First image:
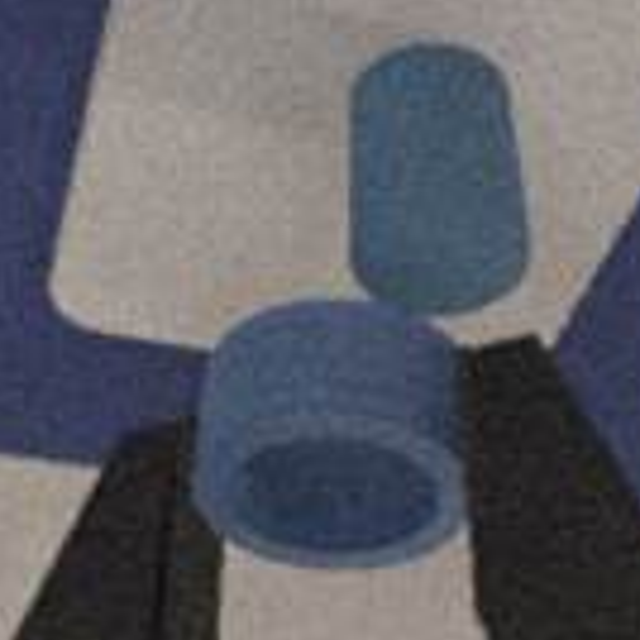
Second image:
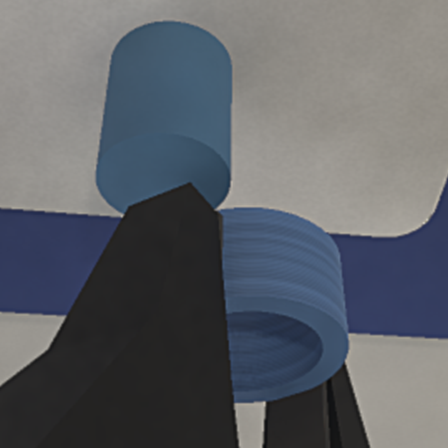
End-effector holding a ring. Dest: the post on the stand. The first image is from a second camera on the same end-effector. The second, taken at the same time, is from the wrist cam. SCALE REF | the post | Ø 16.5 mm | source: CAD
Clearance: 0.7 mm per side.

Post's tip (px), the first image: [440, 258]
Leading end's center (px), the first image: [341, 381]
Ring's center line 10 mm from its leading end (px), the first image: [334, 475]
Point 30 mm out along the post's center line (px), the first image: [462, 549]
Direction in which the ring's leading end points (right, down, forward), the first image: [0.01, -0.71, 0.71]
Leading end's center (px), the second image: [243, 265]
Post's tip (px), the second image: [163, 180]
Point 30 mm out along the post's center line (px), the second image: [148, 396]
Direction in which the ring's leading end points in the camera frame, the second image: [-0.07, -0.74, 0.67]
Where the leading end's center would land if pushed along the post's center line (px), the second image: [243, 220]
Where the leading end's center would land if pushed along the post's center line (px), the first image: [340, 320]
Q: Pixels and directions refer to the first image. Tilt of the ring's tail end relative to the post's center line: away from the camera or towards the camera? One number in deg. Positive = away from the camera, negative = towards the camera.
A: 1
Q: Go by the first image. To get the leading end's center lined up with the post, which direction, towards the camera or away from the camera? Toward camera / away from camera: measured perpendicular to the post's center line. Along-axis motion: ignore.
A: Towards
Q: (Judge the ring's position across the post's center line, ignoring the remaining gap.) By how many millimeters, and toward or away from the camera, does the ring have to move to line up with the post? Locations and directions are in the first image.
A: 8.0 mm toward the camera.
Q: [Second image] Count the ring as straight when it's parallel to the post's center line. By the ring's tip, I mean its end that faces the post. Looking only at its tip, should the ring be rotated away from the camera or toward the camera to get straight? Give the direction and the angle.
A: Away from the camera, 3°
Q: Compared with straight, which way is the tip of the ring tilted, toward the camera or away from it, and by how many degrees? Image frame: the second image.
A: Toward the camera, 3°
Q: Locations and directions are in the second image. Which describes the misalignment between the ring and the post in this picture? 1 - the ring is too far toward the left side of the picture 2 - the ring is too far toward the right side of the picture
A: 2
